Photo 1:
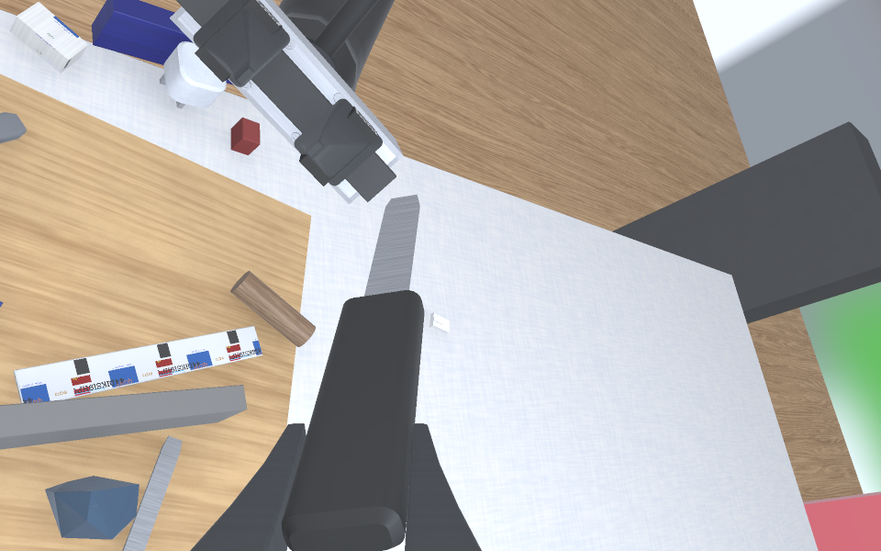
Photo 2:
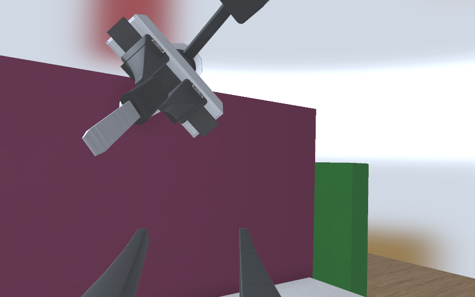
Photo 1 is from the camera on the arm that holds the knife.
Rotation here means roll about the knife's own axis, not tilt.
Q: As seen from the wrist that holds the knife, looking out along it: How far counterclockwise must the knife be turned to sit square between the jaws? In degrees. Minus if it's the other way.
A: -10
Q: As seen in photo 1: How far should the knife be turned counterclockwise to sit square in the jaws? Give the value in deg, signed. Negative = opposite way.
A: -10
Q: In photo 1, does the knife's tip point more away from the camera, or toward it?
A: Away
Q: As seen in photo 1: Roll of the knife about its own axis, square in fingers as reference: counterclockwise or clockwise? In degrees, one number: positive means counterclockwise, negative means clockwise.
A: 10
